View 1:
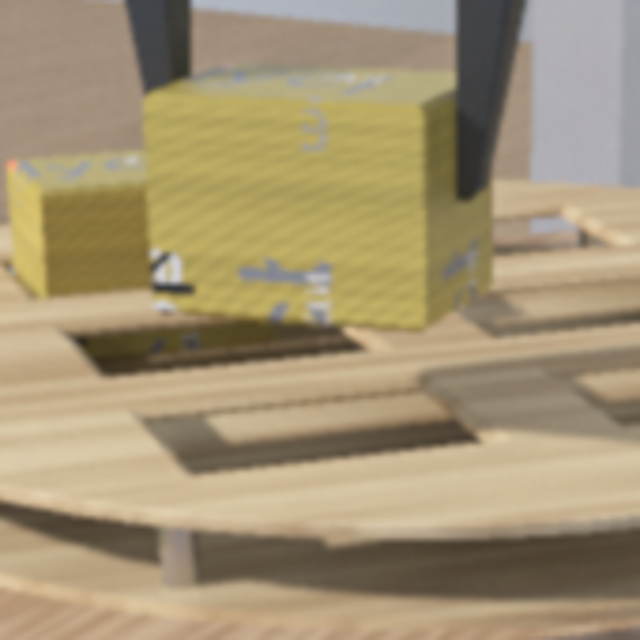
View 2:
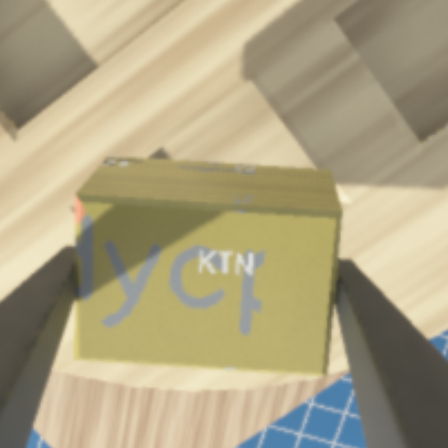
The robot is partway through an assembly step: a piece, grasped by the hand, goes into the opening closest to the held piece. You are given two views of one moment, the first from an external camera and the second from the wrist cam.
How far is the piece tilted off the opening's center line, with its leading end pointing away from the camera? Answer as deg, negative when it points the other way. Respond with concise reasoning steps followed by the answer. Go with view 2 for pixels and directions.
If it were straight, the piece would be seen about 18° from end-on
It's seen about 17° from end-on
Its tail end leans 18 - 17 = 1° closer to the camera, so its leading end points farther from the camera
Answer: +1
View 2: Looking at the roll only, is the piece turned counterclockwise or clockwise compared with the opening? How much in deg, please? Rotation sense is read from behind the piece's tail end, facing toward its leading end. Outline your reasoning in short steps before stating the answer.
Across its leading end, its midline runs from x=113, y=226 to x=319, y=240
Matched to the opening, that would run from x=135, y=290 to x=300, y=173
So it's rolled about 40° clockwise
Answer: 40° clockwise
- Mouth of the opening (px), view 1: x=314, y=424
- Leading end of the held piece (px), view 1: x=325, y=302
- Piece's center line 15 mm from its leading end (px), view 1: x=322, y=192
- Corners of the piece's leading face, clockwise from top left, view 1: x=163, y=313, x=238, y=273, x=484, y=290, x=421, y=333
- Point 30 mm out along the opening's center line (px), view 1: x=310, y=210
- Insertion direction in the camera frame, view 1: [0.01, 0.90, 0.43]
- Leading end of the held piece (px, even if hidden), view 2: x=216, y=233
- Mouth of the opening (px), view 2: x=209, y=205
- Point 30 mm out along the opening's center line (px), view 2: x=200, y=253
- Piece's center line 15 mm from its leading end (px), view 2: x=210, y=259
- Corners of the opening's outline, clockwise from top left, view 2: x=79, y=208, x=250, y=80, x=341, y=202, x=172, y=320
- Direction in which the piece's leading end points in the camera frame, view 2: [0.03, -0.28, 0.96]
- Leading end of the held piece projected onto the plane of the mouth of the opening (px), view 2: x=220, y=207
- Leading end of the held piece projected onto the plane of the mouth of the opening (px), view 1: x=328, y=426
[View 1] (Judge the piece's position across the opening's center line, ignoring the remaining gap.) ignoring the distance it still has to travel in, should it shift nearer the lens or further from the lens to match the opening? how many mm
further from the lens, 1.0 mm
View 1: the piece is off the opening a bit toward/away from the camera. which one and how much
toward, 1.0 mm
